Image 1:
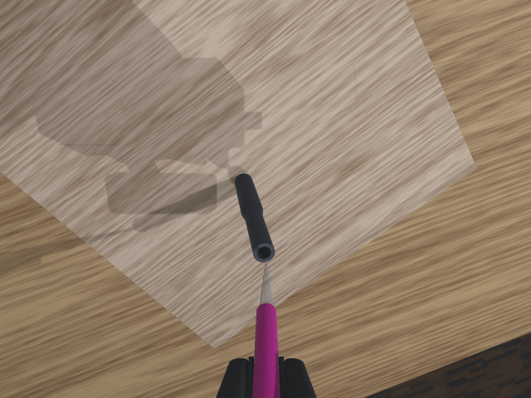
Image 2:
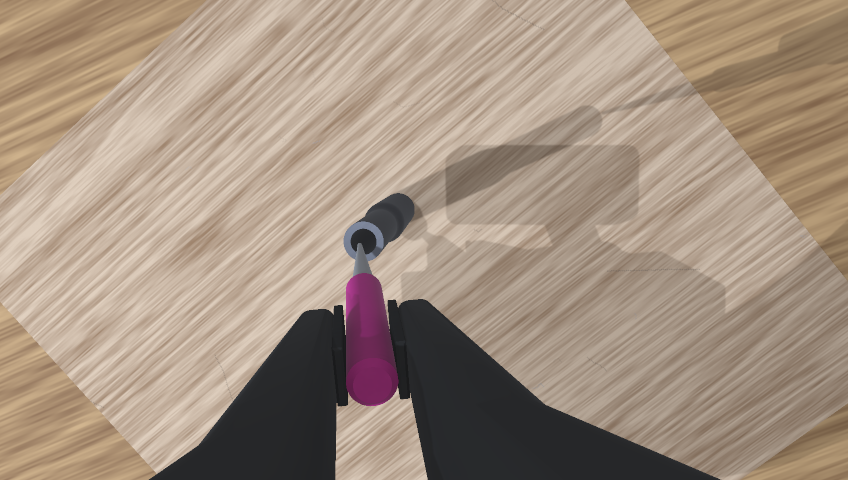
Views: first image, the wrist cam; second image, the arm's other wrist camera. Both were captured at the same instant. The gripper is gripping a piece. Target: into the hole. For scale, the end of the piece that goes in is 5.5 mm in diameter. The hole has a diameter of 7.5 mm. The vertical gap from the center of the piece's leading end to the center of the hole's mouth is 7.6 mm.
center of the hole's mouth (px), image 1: [264, 252]
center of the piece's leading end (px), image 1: [266, 261]
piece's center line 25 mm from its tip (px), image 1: [266, 288]
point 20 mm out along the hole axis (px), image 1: [270, 275]
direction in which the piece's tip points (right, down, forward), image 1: [0.00, -0.29, 0.96]
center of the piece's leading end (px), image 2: [359, 244]
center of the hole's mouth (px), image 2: [363, 241]
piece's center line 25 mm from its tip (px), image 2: [362, 269]
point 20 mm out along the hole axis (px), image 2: [352, 252]
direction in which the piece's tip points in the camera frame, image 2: [-0.11, -0.23, 0.97]
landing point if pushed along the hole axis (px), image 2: [363, 241]
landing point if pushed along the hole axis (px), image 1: [264, 253]
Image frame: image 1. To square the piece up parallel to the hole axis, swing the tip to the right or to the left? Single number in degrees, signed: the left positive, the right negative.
7
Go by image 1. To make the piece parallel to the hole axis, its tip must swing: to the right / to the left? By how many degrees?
7° left
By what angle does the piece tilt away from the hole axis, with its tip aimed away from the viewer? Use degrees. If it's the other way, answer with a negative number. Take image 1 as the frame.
8
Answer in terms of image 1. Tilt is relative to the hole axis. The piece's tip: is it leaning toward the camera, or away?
away
